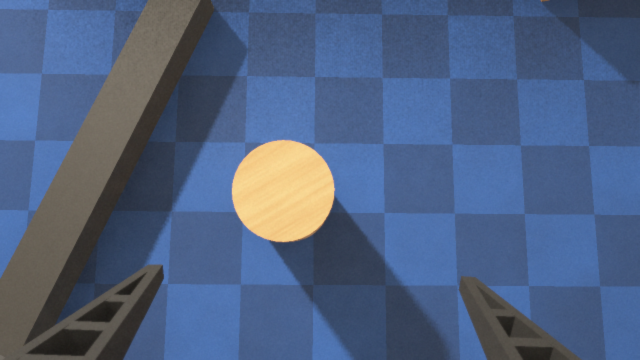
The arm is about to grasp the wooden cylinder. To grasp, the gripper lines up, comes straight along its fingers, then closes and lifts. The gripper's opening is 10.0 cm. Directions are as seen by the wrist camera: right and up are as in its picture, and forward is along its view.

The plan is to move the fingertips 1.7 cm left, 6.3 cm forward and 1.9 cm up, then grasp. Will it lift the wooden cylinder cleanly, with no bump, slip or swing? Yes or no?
Yes

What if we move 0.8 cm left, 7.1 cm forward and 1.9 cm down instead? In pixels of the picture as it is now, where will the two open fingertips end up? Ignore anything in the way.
(198, 280) and (399, 288)

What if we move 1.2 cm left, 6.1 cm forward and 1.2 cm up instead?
(184, 219) and (394, 228)
